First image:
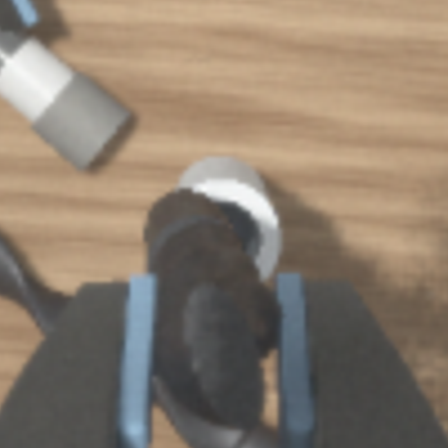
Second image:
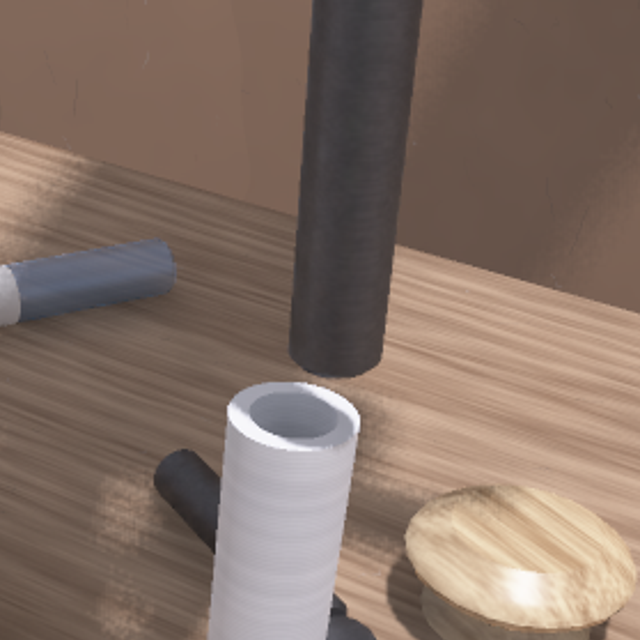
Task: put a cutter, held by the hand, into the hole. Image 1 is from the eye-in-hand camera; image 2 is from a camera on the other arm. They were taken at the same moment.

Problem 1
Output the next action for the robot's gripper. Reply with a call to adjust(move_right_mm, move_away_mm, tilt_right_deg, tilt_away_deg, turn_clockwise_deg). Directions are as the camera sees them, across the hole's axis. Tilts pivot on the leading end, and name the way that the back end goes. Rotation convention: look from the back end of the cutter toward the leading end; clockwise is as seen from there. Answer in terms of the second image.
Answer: adjust(-3.7, 3.5, 2, 0, 0)
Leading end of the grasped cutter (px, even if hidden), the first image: (184, 230)
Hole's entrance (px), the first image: (221, 240)
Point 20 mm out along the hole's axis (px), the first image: (221, 256)
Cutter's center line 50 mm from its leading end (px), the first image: (197, 268)
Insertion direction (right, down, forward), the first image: [-0.05, 0.17, 0.98]
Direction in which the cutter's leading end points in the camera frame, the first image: [-0.09, 0.18, 0.98]
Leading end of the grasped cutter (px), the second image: (334, 360)
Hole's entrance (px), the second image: (293, 414)
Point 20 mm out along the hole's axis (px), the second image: (313, 253)
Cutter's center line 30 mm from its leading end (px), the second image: (360, 82)
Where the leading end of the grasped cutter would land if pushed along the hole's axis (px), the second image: (323, 434)
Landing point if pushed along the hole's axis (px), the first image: (186, 223)

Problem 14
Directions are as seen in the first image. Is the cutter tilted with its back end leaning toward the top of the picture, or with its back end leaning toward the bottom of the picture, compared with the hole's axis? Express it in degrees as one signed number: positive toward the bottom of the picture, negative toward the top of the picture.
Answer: -1
